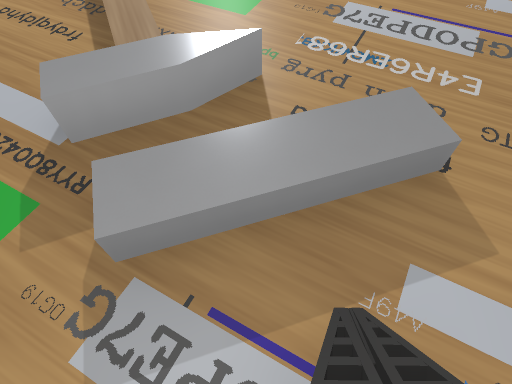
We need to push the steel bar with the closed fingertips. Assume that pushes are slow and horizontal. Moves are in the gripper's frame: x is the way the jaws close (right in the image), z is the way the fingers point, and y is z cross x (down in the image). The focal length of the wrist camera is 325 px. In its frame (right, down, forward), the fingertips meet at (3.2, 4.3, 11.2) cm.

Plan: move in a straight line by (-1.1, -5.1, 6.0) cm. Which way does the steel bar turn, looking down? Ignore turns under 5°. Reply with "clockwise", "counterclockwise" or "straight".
counterclockwise
